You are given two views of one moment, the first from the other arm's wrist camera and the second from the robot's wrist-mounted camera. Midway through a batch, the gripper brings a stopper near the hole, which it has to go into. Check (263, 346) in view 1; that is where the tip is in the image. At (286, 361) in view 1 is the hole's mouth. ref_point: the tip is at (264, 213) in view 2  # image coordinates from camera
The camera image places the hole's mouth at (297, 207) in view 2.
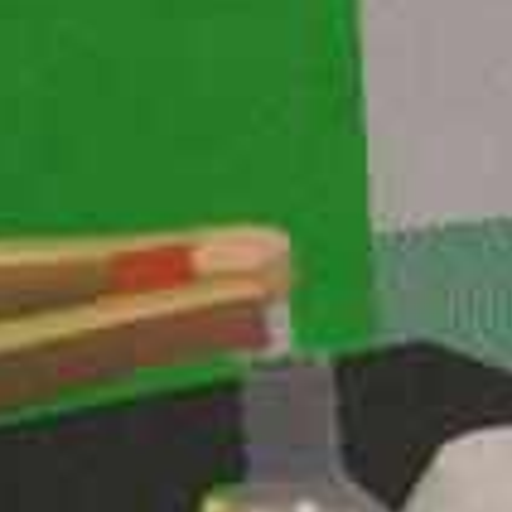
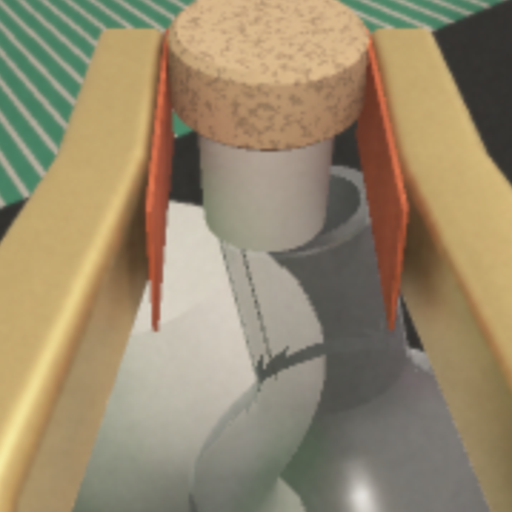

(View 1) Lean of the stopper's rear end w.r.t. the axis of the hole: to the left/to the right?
left
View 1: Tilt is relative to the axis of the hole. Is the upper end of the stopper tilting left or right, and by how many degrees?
Left, 6.7 degrees
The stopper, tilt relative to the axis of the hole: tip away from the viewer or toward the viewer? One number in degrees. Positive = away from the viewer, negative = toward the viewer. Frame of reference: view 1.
12.2
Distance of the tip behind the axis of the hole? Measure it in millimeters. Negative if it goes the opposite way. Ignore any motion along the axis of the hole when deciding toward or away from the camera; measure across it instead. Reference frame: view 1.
4.1
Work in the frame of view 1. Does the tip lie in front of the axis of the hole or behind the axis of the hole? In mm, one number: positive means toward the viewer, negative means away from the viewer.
-4.1
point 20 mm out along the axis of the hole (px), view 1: (279, 285)
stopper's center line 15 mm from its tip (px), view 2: (266, 119)
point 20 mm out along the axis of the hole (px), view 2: (268, 79)
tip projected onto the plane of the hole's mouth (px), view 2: (269, 233)
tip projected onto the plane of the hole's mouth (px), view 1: (264, 358)
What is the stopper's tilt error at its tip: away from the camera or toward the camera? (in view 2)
The tip is off by 7.7° away from the camera.
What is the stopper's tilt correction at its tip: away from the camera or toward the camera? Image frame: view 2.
The tip needs 7.7° toward the camera.
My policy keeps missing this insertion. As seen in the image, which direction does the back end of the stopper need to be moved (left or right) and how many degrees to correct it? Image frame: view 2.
Left, 11.6 degrees
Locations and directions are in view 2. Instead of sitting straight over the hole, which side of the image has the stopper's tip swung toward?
Left
